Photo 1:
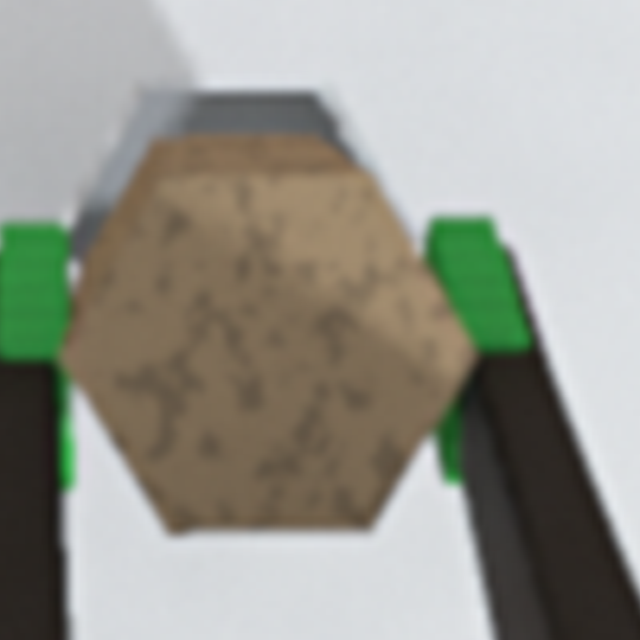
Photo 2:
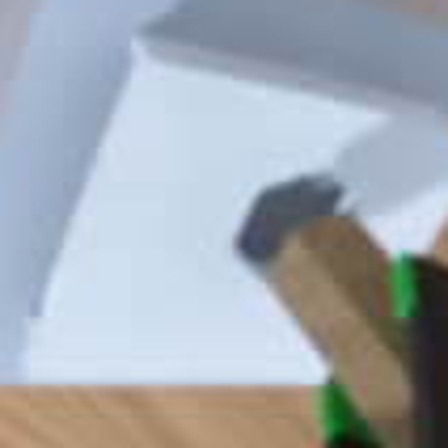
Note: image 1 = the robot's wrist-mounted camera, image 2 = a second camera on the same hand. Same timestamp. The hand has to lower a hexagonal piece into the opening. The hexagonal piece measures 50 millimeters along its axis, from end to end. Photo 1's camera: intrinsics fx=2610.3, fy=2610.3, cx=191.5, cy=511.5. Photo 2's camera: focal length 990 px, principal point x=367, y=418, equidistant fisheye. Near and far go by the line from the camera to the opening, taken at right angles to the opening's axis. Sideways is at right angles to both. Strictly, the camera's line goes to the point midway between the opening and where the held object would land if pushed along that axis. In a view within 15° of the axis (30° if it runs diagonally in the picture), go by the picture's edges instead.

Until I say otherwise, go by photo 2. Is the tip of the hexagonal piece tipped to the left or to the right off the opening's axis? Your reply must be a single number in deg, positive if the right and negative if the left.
-2
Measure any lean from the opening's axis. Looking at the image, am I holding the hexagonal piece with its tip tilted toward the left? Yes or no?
Yes
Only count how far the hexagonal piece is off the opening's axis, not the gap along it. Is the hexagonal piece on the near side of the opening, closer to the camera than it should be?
Yes
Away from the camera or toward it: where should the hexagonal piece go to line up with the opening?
Away from it
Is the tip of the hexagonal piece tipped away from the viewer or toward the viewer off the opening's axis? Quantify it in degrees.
away, 1°
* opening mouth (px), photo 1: x=234, y=241
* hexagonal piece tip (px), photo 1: x=234, y=274
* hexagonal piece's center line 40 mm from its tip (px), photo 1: x=260, y=336
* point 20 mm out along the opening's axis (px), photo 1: x=256, y=263
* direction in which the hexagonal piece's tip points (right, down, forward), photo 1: [-0.03, -0.19, 0.98]
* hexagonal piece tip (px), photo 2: x=322, y=261
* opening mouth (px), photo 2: x=297, y=228
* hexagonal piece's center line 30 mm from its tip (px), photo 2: x=400, y=358
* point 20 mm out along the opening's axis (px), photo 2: x=341, y=288
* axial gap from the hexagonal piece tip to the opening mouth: 0.0131 m
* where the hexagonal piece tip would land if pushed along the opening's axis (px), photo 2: x=293, y=222
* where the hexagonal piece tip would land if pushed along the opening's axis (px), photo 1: x=220, y=258
